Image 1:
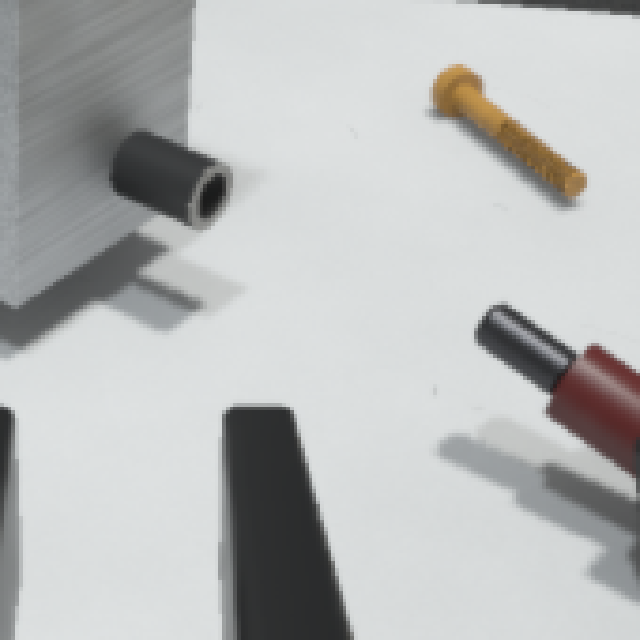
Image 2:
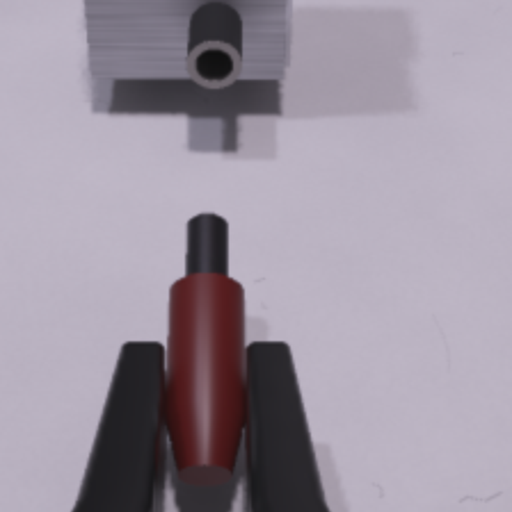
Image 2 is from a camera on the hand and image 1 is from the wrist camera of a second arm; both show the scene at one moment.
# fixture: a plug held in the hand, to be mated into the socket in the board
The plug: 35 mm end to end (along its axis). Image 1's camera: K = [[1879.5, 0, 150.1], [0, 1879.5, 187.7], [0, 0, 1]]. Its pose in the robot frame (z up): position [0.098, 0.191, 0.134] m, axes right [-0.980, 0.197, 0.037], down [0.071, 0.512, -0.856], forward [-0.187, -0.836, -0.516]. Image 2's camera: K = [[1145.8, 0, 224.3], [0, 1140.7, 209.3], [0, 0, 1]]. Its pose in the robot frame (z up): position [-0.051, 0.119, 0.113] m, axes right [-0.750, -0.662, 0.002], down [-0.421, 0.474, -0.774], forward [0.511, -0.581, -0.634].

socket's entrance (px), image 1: (211, 196)
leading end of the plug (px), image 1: (484, 319)
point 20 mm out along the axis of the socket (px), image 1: (354, 257)
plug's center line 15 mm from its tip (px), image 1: (601, 400)
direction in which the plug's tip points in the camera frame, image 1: [-0.76, -0.55, 0.35]
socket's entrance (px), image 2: (214, 65)
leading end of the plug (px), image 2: (207, 220)
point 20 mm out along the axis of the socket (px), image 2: (211, 140)
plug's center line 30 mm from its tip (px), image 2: (205, 434)
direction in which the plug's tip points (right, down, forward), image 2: [0.00, -0.81, 0.58]
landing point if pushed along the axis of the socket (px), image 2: (214, 68)
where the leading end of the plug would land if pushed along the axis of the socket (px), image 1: (211, 201)
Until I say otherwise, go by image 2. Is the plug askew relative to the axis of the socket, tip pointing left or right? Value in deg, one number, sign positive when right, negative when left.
-1
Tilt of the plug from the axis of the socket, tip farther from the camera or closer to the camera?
closer
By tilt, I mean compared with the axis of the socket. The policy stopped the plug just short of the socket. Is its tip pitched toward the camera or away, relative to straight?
Its tip is pitched toward the camera.
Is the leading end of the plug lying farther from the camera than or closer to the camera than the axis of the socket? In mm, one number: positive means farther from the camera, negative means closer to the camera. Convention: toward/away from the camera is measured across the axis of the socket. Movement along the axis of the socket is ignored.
+0.6
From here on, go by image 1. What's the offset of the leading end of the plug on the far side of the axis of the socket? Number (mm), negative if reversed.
+0.3
